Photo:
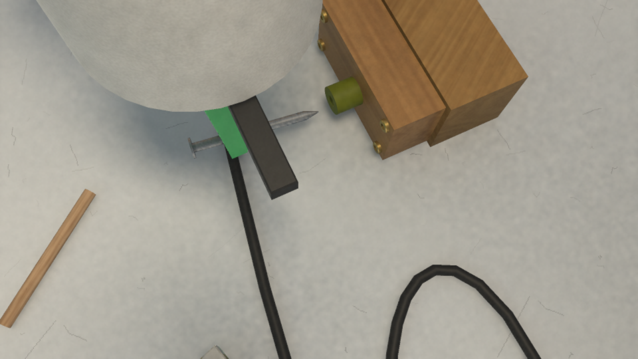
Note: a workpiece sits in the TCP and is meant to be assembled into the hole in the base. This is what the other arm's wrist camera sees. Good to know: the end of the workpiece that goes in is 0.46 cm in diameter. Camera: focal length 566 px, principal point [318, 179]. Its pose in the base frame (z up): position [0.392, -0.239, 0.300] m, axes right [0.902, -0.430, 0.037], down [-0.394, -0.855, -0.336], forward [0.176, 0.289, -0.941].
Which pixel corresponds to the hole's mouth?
[331, 100]
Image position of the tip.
[318, 111]
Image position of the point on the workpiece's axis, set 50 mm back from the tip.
[217, 140]
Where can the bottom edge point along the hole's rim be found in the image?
[333, 105]
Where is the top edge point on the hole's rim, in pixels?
[329, 95]
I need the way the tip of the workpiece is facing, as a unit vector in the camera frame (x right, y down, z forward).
[0.95, -0.29, 0.15]
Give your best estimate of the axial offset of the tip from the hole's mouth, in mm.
8.0 mm
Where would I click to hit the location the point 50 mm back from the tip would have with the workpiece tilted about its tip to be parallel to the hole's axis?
[221, 151]
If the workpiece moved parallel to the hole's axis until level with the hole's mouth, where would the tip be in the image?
[333, 105]
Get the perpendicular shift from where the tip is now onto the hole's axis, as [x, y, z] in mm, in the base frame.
[0.0, 2.6, 0.2]
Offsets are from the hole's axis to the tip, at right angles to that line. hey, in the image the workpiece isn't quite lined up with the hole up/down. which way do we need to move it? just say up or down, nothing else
up
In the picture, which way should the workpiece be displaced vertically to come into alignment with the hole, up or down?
Up
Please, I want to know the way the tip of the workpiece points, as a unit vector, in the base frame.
[0.99, -0.11, -0.01]
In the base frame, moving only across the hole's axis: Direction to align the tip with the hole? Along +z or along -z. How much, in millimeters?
+z, 0.2 mm
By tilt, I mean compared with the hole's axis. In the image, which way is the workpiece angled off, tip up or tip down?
Tip down
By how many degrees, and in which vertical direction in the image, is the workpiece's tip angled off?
6° down
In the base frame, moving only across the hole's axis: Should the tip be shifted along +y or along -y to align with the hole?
+y
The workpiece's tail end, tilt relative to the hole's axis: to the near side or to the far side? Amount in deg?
Far side, 2°
